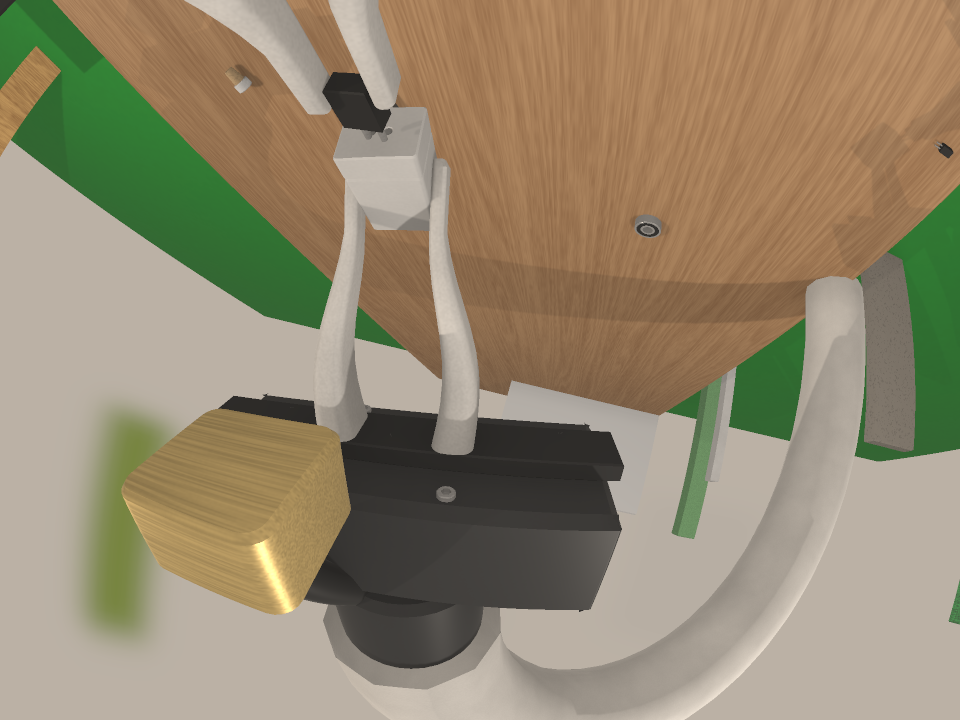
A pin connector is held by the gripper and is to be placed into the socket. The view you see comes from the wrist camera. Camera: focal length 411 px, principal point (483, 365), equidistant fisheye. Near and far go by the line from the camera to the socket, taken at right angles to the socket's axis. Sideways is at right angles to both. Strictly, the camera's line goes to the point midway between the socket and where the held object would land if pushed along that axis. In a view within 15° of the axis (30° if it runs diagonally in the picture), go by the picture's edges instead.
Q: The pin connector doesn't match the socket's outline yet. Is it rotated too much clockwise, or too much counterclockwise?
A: It's rotated too much clockwise.
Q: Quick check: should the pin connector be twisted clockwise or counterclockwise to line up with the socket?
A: counterclockwise
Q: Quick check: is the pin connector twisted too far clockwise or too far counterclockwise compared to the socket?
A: clockwise
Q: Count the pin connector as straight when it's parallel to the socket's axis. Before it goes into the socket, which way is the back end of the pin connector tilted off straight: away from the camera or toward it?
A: The back end is tilted 7° toward the camera.
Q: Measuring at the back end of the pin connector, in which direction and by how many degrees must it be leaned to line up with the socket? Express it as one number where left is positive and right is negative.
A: -3°
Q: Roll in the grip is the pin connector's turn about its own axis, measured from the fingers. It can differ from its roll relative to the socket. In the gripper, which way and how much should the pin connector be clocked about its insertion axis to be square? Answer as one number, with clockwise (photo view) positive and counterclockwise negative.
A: -12°
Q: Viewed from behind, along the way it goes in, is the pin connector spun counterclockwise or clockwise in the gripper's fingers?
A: clockwise
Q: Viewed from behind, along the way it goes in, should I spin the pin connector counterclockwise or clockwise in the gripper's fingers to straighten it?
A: counterclockwise
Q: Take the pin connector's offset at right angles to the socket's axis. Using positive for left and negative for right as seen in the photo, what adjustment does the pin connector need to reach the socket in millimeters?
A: -1.0 mm
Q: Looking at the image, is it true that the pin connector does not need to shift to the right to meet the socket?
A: No
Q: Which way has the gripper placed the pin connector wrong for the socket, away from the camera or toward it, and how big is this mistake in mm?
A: Toward the camera, 2.9 mm.
